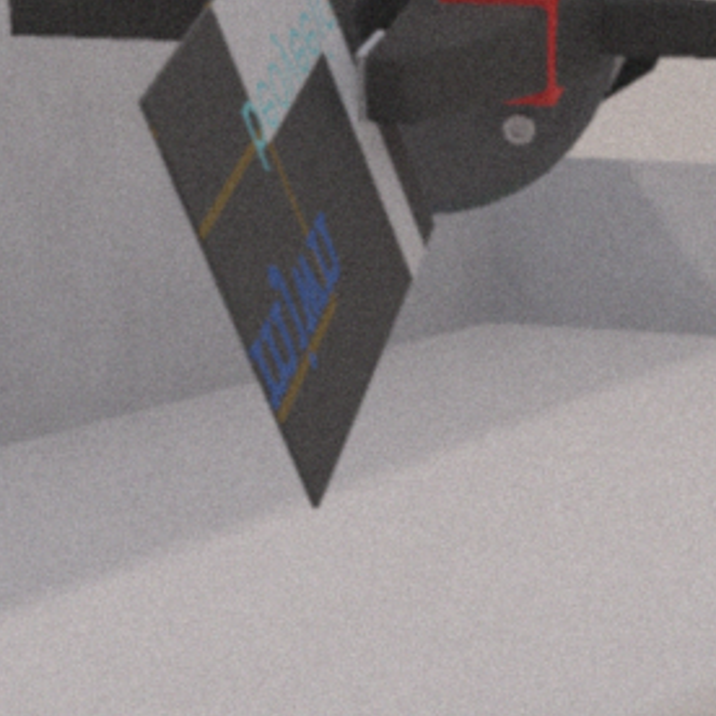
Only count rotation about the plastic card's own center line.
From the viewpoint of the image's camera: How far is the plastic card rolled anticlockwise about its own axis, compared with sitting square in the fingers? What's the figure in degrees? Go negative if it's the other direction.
+18
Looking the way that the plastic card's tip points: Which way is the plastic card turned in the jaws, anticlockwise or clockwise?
clockwise
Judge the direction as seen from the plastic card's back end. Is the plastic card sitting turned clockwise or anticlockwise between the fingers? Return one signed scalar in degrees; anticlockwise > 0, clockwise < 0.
-18
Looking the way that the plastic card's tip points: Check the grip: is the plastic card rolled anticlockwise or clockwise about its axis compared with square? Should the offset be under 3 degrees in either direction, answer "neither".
clockwise
